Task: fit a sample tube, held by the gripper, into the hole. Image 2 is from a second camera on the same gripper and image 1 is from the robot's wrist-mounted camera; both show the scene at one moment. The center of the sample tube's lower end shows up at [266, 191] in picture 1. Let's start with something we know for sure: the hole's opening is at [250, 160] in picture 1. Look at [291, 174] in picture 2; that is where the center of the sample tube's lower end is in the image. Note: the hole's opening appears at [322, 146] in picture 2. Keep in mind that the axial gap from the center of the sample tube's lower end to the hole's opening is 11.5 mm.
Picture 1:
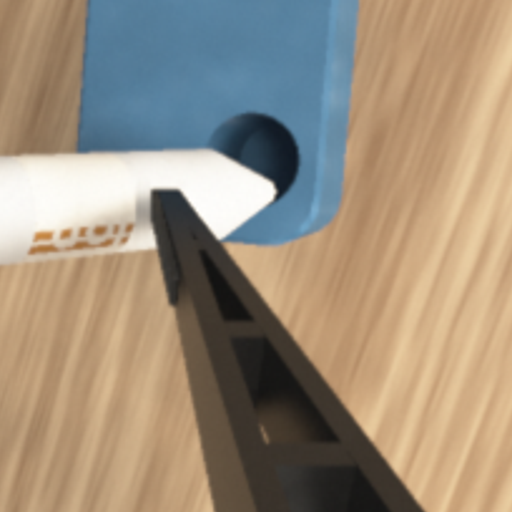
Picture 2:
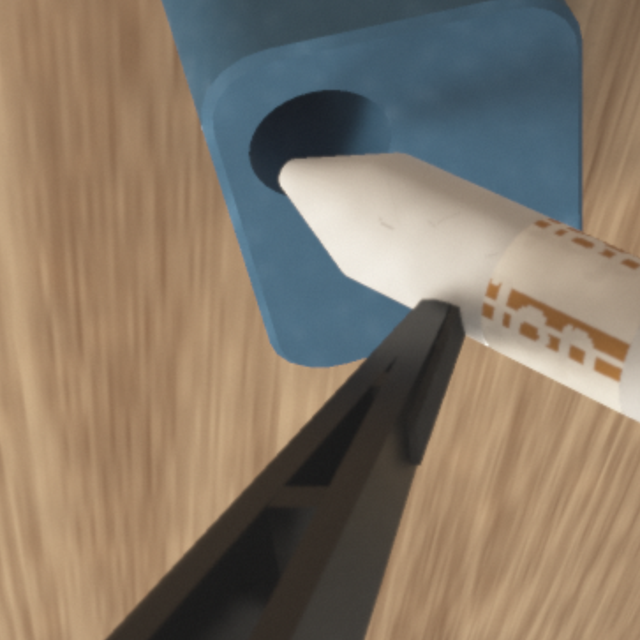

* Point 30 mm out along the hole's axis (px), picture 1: [220, 157]
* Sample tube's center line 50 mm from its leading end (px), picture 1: [78, 205]
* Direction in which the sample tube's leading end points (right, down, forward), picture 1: [0.85, -0.06, 0.52]
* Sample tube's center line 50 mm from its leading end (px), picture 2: [565, 303]
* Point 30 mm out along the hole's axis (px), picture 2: [374, 279]
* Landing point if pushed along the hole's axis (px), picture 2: [273, 125]
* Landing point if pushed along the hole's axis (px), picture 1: [275, 190]
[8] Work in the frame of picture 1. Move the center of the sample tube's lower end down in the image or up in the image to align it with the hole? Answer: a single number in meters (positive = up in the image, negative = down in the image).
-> 0.007
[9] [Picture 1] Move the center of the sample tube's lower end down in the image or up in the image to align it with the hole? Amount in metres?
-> Up, 0.007 m
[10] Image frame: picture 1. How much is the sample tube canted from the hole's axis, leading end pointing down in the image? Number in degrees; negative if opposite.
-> -3
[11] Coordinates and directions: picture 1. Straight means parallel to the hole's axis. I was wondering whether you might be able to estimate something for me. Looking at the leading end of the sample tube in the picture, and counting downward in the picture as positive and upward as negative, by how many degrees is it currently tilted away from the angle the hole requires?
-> -3°
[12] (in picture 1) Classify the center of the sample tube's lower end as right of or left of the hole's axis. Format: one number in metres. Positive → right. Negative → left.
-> 0.006
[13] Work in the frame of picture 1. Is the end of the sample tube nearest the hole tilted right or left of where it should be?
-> right
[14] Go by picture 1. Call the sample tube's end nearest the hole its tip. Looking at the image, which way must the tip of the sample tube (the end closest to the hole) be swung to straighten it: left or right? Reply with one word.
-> left
